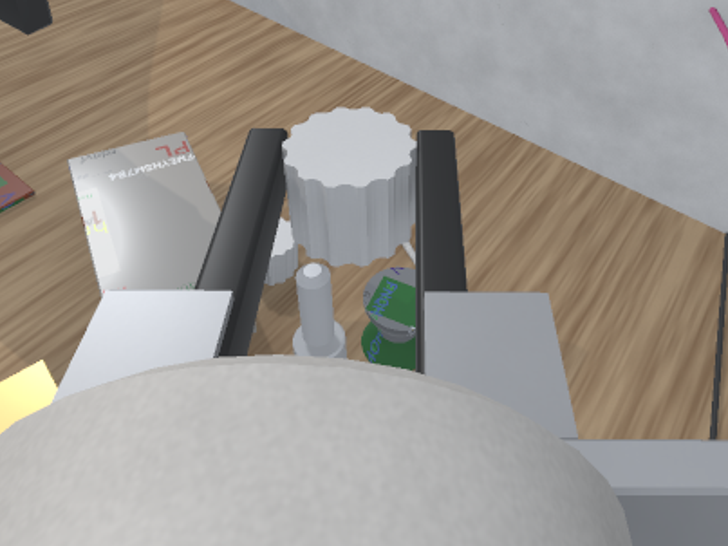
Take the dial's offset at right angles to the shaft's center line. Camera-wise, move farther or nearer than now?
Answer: Farther

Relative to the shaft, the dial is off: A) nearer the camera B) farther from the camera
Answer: A

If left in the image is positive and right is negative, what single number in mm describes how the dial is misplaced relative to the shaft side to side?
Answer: -9 mm

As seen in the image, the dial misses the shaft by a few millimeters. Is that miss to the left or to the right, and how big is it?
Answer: To the right, 9 mm
